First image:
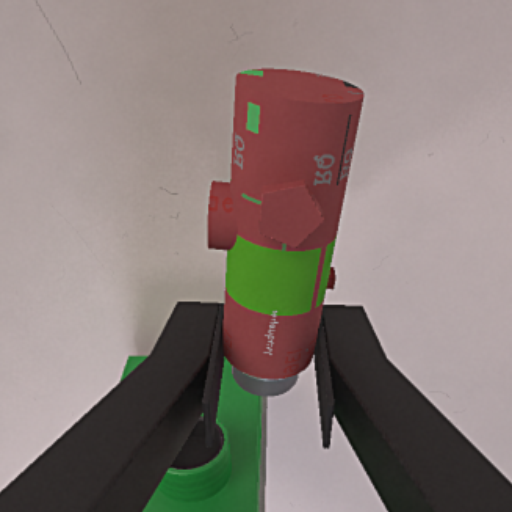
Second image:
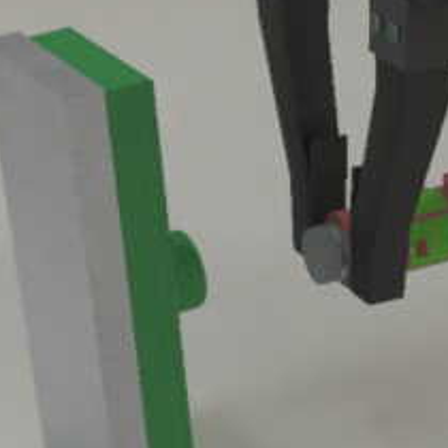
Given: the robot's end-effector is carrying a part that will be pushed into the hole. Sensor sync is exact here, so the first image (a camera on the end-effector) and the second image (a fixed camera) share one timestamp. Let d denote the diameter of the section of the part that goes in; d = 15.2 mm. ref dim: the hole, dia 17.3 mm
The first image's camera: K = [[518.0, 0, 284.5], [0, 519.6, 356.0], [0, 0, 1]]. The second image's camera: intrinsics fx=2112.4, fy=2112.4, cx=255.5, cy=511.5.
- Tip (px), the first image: (264, 374)
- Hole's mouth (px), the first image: (188, 441)
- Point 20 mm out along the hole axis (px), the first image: (179, 385)
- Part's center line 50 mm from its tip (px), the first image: (292, 153)
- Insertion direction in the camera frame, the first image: [-0.01, 0.77, 0.64]
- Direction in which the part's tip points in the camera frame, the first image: [-0.12, 0.77, 0.63]
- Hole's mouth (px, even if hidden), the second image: (188, 268)
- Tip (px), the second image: (312, 257)
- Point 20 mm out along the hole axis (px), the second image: (254, 247)
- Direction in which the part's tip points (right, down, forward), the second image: [-0.92, 0.27, -0.29]
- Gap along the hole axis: 26.4 mm
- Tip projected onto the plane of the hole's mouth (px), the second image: (224, 285)
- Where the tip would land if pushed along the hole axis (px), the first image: (266, 450)

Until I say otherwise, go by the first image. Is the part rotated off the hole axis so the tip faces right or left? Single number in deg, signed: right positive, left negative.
-6

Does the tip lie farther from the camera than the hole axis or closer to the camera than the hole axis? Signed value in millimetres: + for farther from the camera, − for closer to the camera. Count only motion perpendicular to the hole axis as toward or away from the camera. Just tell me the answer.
-6.1

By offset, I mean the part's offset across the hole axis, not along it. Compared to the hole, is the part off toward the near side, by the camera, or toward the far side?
Toward the near side, 6.1 mm.

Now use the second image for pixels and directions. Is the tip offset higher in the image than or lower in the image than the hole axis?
Lower

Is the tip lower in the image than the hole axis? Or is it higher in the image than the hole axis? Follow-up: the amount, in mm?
Lower, 7.1 mm
